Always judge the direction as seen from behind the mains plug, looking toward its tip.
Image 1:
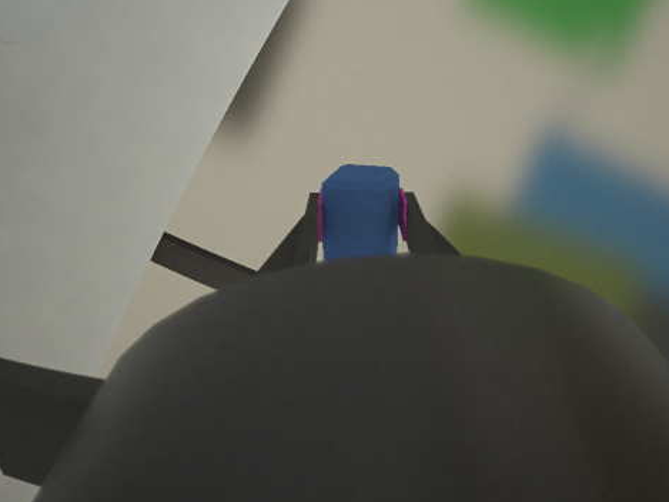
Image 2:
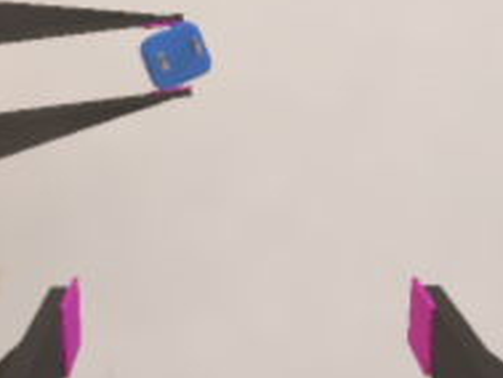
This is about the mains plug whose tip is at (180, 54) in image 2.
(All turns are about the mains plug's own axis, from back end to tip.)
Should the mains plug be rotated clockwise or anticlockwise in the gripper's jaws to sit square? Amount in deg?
16° anticlockwise
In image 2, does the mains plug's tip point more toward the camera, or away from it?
Toward
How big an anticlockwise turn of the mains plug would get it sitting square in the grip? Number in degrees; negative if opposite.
16
